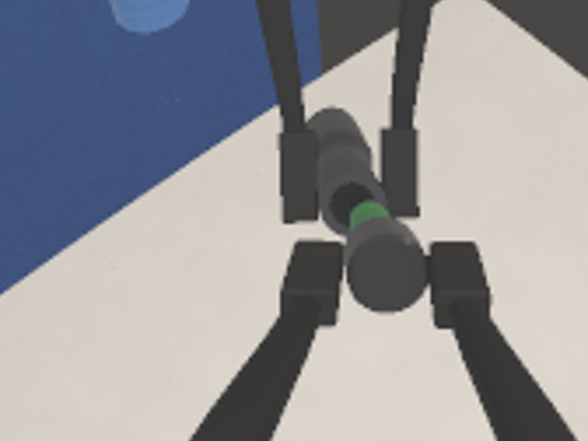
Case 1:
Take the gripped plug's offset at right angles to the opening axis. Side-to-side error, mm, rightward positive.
2.9 mm
